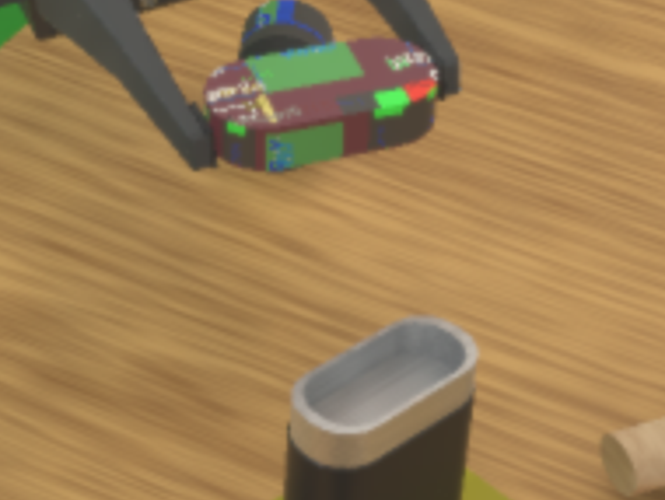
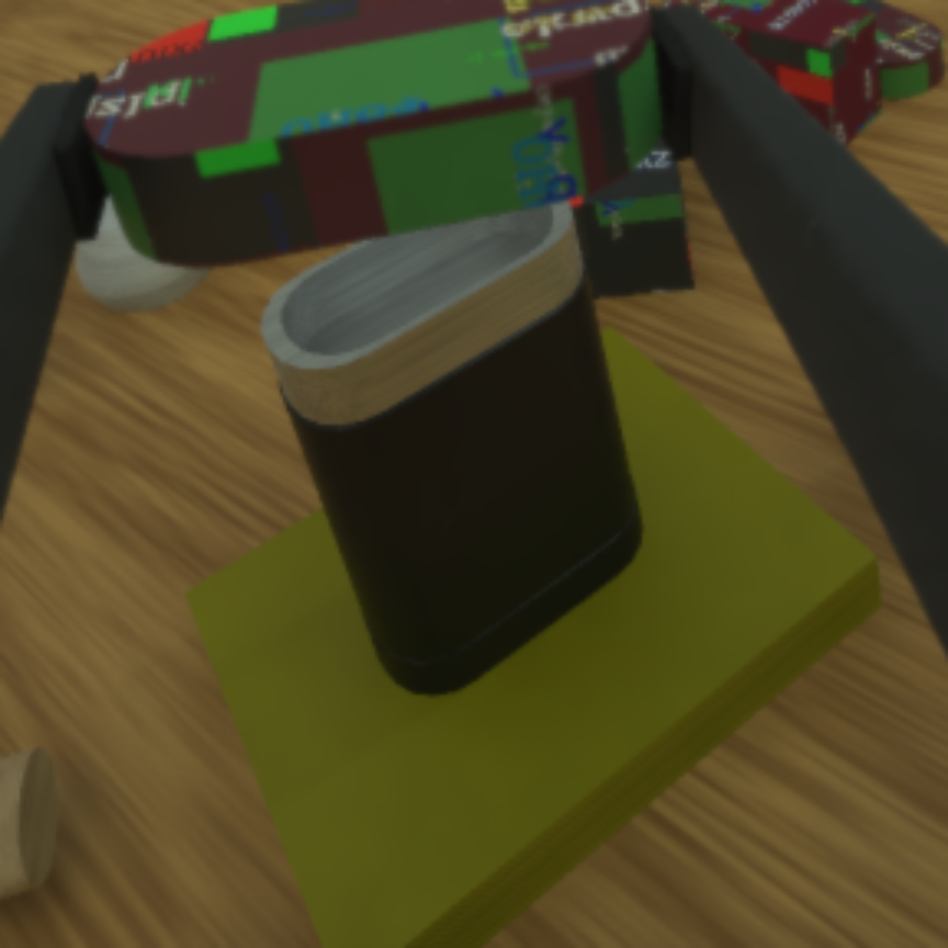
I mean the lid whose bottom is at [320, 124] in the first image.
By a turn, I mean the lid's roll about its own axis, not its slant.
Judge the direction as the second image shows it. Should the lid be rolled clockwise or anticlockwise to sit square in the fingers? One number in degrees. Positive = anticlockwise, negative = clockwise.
2

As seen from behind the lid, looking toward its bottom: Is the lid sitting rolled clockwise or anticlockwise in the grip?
clockwise
